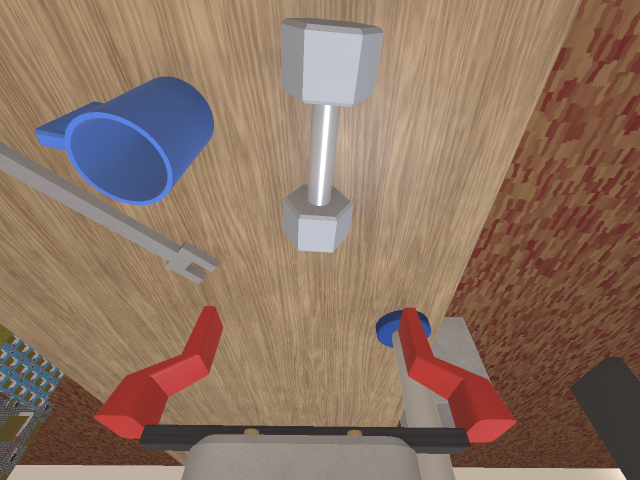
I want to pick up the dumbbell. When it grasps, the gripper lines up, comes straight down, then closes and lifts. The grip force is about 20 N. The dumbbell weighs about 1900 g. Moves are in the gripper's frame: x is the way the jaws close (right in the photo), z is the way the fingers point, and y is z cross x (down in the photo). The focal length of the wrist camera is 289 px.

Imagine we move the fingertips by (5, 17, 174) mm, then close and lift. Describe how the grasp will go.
It swings in the fingers, since they grip too far from its center of mass.

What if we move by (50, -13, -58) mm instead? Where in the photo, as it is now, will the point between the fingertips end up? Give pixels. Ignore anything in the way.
(459, 451)

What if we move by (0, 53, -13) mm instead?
(311, 390)

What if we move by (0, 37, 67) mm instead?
(314, 271)

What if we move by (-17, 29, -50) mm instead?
(269, 454)
